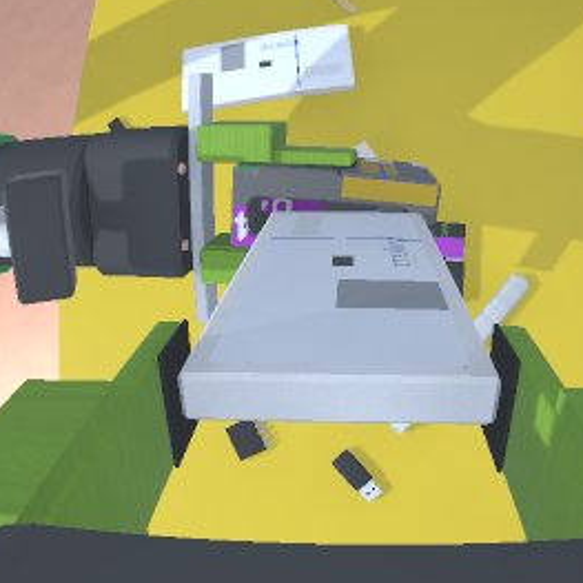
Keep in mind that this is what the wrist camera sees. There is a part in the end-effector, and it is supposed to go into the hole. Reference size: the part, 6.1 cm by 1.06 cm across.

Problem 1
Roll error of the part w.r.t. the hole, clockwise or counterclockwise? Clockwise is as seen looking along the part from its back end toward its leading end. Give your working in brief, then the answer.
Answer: Across its leading end, its midline runs from [274, 223] to [418, 225]
Matched to the hole, that would run from [274, 218] to [418, 230]
So it's rolled about 4° counterclockwise
Final answer: Counterclockwise
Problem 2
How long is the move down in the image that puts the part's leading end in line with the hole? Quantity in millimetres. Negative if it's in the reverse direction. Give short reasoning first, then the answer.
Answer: Leading end at [346, 223], hole at [329, 222]
Gap along the axis ≈ 0.2 mm
Pushed straight in, it lands at [346, 223]
Its miss has a component of 1.3 px down in the image
Scale that way ≈ 2.37 px/mm
Offset = 1.3 / 2.37 = 0.5 mm
Final answer: -0.5
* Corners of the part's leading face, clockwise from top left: [274, 213], [419, 215], [418, 235], [274, 233]
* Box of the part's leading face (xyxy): [274, 213, 419, 235]
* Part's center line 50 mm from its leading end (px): [344, 259]
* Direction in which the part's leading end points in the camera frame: [0.01, -0.49, 0.87]
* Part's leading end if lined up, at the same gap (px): [329, 222]
